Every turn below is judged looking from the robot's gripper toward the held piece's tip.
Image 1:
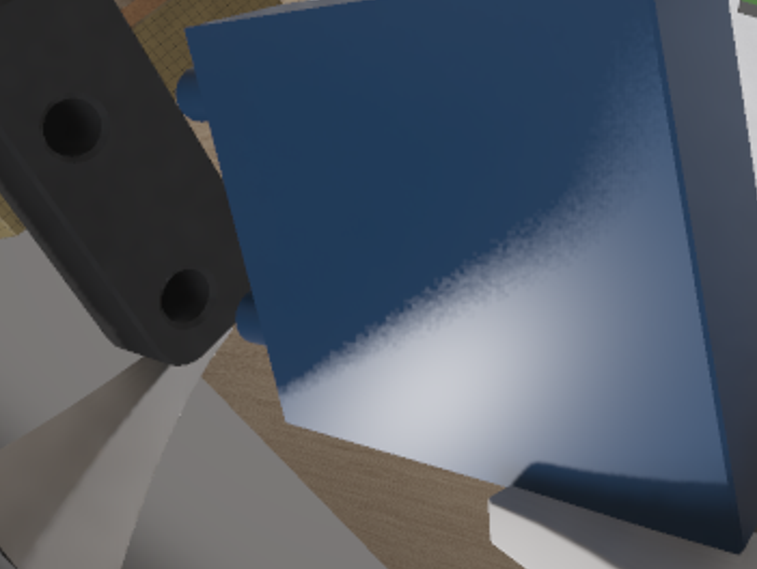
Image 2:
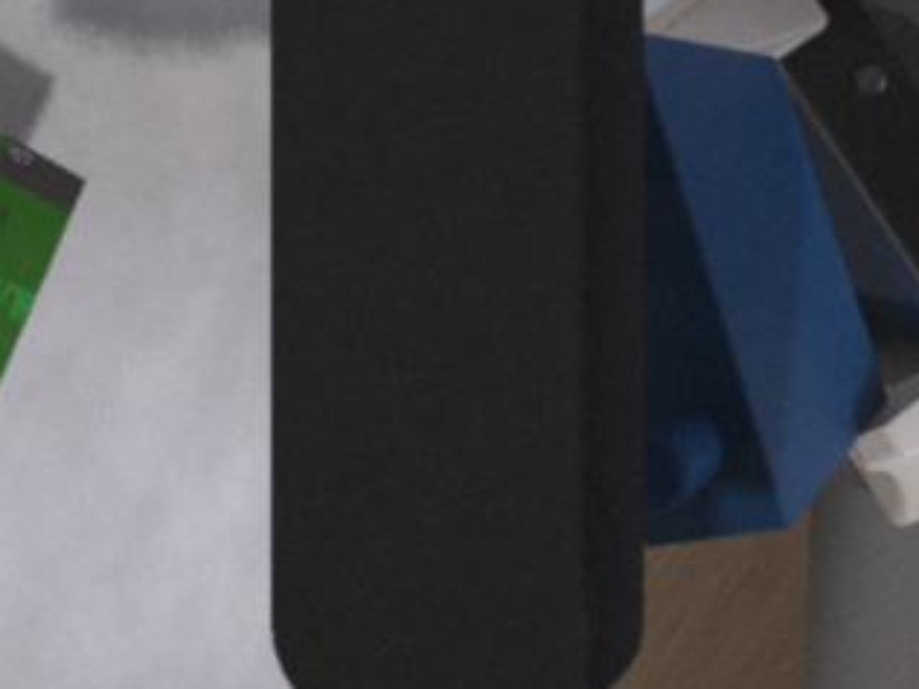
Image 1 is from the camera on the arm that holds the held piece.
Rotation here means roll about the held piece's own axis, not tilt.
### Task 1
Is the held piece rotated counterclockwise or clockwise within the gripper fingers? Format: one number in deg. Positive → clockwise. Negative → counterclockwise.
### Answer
-15
